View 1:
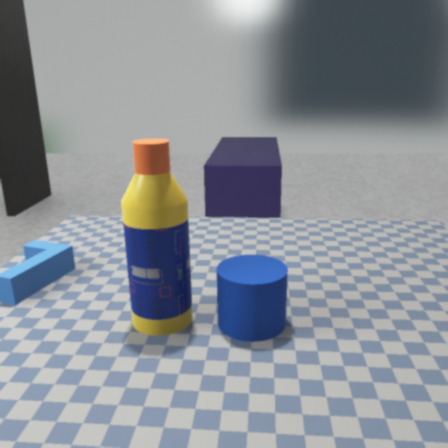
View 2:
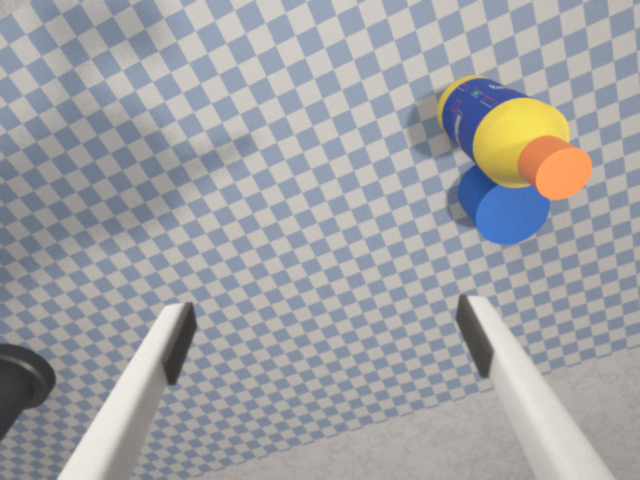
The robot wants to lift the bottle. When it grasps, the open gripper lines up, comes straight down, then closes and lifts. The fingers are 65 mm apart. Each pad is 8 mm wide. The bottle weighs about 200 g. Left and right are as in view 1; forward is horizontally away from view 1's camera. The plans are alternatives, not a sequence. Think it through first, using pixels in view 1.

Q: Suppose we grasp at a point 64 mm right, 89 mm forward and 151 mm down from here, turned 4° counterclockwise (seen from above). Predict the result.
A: Open fingertips: [116, 190] and [164, 172]
Their height above the table: 129 mm
Way in: clear.
The fingers overlap it by 28 mm from their tips.
Width at the pads: 33 mm
Once gripped, the pads press on it about 20° from head-on.
Weight: about 200 g
Center of mass: [158, 249], 1 mm horizontally from the middle of where it's gripped
The pads can hold that.
Answer: It's held firmly, and lifts cleanly.

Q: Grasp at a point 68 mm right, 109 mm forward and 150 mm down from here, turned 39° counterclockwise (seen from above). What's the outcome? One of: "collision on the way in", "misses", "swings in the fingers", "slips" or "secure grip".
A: Open fingertips: [149, 165] and [153, 181]
Their height above the table: 131 mm
Way in: clear.
The fingers overlap it by 26 mm from their tips.
Width at the pads: 29 mm
Once gripped, the pads press on it head-on.
Weight: about 200 g
Center of mass: [158, 249], 1 mm horizontally from the middle of where it's gripped
The pads can hold that.
Answer: secure grip

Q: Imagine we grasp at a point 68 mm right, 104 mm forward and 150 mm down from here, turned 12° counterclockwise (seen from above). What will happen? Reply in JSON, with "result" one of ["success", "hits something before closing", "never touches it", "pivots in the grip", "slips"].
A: Open fingertips: [132, 184] and [166, 166]
Their height above the table: 131 mm
Way in: clear.
The fingers overlap it by 26 mm from their tips.
Width at the pads: 27 mm
Once gripped, the pads press on it head-on.
Weight: about 200 g
Center of mass: [158, 249], 2 mm horizontally from the middle of where it's gripped
The pads can hold that.
Answer: {"result": "success"}

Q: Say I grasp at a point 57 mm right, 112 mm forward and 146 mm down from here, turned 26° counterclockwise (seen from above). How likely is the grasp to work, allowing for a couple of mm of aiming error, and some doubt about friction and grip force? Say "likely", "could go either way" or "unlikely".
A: Open fingertips: [129, 177] and [146, 160]
Their height above the table: 134 mm
Way in: clear.
The fingers overlap it by 23 mm from their tips.
They only catch its edge, so the first finger pushes it aside.
Answer: unlikely

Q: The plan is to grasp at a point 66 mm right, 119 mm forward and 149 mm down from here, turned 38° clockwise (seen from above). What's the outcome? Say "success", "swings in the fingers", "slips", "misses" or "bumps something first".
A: Open fingertips: [110, 173] and [187, 165]
Their height above the table: 132 mm
Way in: clear.
The fingers overlap it by 25 mm from their tips.
They meet a corner or a slope.
That's too steep for friction to hold.
Answer: slips

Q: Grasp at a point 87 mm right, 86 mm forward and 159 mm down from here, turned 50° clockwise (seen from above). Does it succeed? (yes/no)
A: Open fingertips: [129, 193] and [214, 188]
Their height above the table: 122 mm
Way in: clear.
The fingers overlap it by 3 mm from their tips.
They only catch its edge, so the first finger pushes it aside.
Answer: no

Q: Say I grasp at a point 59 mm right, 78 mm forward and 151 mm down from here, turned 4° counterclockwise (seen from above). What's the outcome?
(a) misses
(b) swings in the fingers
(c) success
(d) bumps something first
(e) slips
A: Open fingertips: [104, 194] and [156, 174]
Their height above the table: 130 mm
Way in: a finger hits the bottle at [150, 140].
Answer: d
